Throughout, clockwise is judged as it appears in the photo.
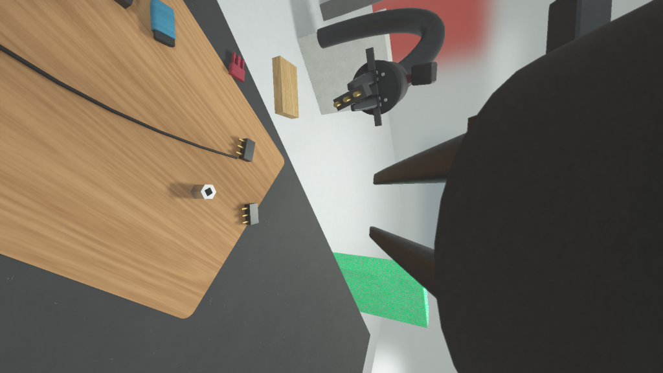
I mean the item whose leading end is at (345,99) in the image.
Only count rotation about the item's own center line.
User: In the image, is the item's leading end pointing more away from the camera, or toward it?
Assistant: toward
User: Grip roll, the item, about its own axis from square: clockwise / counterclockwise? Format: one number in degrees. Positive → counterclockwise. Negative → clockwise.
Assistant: 15
